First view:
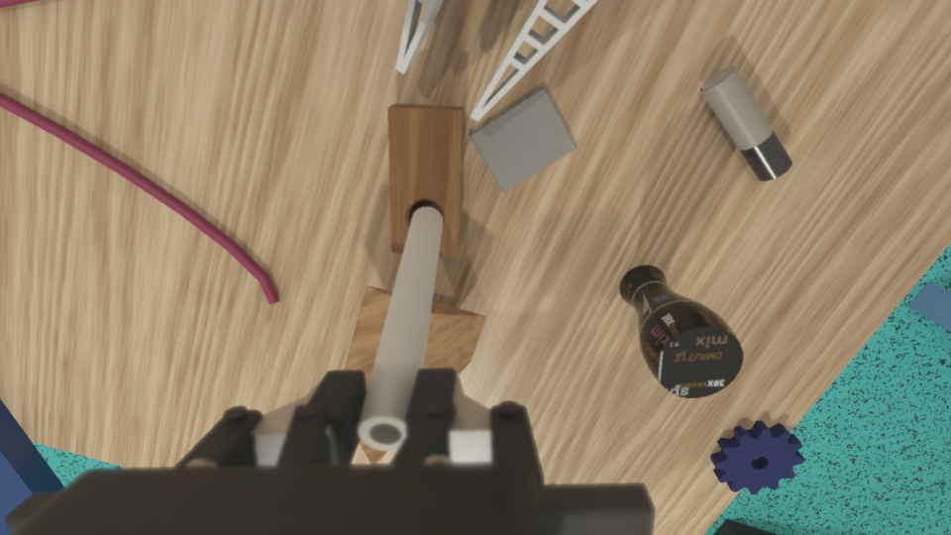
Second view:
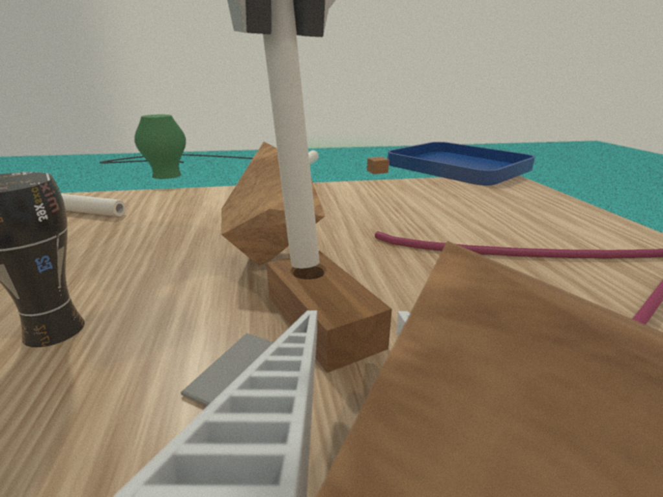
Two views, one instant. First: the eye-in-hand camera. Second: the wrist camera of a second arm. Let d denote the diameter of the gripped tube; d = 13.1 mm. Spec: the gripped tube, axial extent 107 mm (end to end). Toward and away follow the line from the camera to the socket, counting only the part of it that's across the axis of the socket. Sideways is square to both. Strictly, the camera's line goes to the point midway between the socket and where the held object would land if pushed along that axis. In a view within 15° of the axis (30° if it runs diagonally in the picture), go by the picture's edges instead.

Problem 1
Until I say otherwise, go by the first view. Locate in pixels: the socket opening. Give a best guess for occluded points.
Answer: (425,217)
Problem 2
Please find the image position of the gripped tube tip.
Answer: (427,220)
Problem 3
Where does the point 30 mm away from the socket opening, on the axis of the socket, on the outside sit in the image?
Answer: (416,241)
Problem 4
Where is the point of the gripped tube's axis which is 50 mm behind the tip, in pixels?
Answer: (413,289)
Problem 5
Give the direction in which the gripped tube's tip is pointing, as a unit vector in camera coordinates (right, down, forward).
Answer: [0.01, -0.54, 0.84]
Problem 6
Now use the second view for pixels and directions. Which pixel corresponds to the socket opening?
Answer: (308,270)
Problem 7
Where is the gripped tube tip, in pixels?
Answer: (305,263)
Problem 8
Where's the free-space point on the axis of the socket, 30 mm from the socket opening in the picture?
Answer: (307,210)
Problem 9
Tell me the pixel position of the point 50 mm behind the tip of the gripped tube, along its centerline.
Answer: (293,152)
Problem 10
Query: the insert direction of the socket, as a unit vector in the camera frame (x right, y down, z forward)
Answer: [-0.01, 0.91, 0.42]
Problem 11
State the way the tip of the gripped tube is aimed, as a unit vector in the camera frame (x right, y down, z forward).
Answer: [0.09, 0.95, 0.29]
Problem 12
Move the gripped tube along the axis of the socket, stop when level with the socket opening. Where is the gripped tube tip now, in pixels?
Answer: (305,271)
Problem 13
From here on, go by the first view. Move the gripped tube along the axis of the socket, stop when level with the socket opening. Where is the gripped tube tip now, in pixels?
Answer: (428,217)
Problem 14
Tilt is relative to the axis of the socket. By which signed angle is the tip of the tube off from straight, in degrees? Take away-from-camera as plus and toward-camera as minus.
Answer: -9.0°
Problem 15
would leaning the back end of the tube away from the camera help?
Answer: no
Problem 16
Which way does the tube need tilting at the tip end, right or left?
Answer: Right
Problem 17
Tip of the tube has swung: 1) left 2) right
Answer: 1
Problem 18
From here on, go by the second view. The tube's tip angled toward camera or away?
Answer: toward
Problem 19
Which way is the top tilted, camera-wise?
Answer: Away from the camera.
